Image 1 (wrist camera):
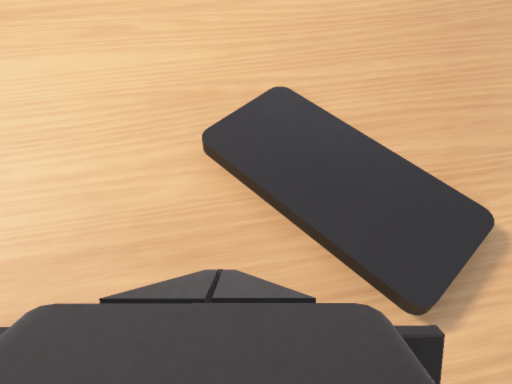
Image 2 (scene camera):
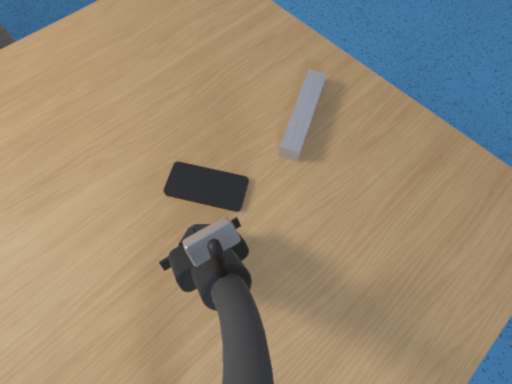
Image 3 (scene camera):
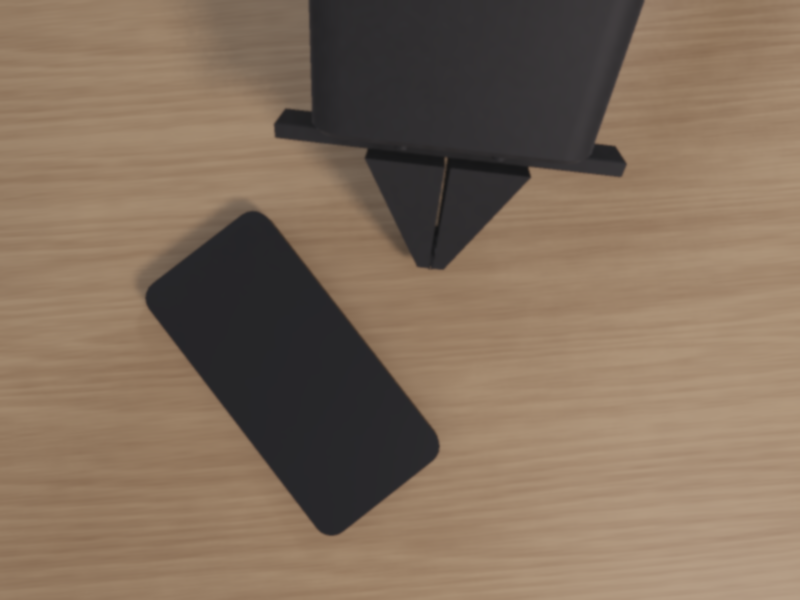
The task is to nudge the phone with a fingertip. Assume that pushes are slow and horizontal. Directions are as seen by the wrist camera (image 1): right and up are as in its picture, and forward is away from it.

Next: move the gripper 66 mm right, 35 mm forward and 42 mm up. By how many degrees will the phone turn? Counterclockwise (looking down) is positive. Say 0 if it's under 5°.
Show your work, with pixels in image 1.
The push goes from [220, 278] to [359, 179].
In image 1, it goes mostly right.
The center of mass is at [335, 178].
The push's line passes below the center of mass.
Pushing right, below the center of mass, turns it counterclockwise.
Answer: 25

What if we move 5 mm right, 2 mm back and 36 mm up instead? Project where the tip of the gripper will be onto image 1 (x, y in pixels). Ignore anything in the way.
[232, 190]

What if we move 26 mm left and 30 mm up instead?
[157, 206]

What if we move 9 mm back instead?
[218, 283]
